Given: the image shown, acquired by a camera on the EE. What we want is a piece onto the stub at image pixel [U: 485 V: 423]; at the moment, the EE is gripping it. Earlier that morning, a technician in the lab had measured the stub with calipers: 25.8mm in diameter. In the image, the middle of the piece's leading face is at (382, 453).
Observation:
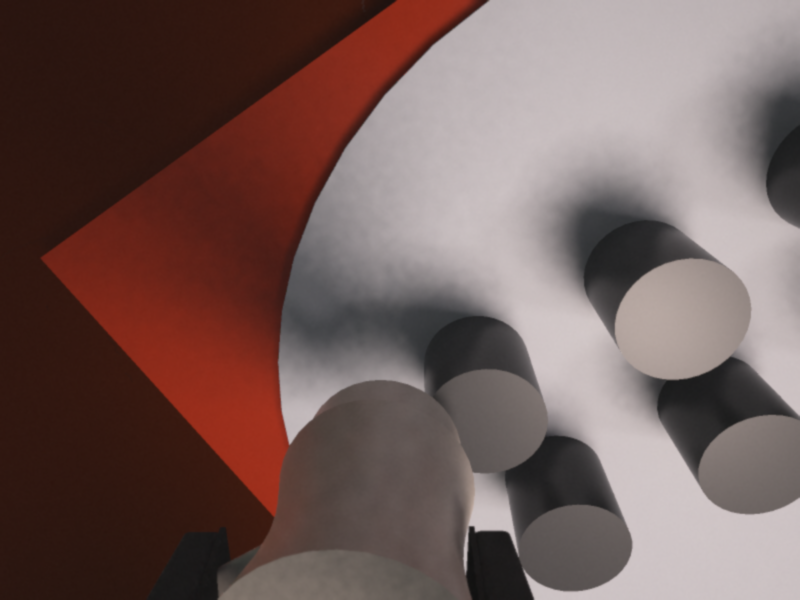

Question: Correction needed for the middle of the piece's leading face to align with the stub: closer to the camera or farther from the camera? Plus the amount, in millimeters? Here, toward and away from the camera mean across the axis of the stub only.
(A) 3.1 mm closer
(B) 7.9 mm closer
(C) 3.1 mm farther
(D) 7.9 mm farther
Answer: A
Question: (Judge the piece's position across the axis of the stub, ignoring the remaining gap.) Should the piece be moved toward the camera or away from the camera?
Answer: toward the camera
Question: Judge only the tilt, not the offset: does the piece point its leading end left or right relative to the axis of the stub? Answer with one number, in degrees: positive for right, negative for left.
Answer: 1
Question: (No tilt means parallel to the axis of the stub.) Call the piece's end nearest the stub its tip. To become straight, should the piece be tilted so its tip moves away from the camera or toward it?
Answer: It should be tilted so its tip moves toward the camera.
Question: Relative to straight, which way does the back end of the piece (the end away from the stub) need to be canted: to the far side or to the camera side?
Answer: Far side
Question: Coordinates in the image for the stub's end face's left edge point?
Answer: (424, 424)
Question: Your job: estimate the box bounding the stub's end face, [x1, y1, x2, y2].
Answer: [424, 369, 547, 473]
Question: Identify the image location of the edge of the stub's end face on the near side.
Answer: (486, 369)
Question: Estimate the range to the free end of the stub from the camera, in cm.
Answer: 13.7 cm
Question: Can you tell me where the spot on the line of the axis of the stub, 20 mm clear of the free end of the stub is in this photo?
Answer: (496, 486)
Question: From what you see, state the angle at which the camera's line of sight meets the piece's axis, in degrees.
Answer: 27 degrees
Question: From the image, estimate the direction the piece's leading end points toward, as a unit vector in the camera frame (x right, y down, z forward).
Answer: [0.05, -0.22, 0.97]
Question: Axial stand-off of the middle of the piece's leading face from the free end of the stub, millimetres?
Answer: 5.3 mm
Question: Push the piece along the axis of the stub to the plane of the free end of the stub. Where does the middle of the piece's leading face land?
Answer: (384, 438)
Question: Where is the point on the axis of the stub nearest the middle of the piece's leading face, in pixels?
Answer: (488, 438)
